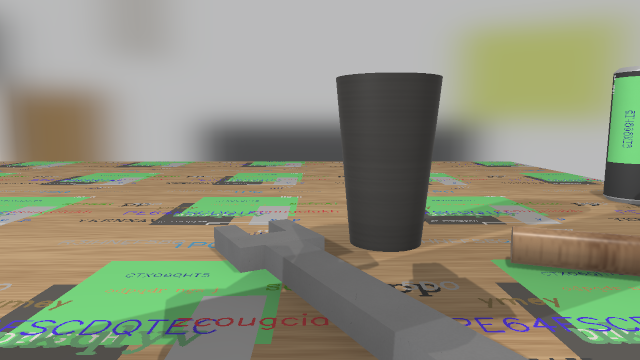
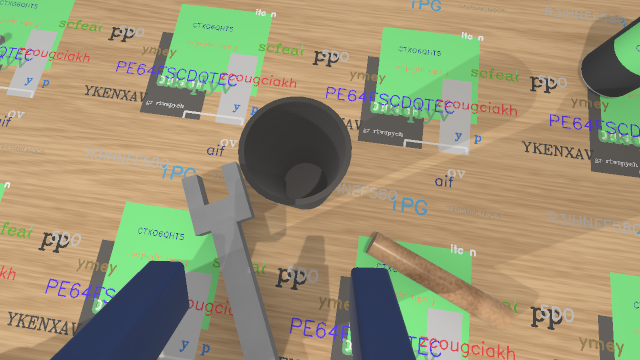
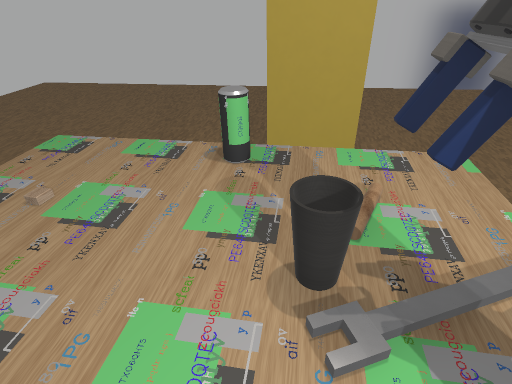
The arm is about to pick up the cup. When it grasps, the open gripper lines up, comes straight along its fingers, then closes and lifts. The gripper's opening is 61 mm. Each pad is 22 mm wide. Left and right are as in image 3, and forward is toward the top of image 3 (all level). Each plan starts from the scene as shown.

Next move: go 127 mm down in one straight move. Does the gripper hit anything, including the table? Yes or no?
No

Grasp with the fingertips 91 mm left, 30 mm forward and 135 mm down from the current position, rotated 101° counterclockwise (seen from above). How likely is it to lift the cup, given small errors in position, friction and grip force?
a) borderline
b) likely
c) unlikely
c
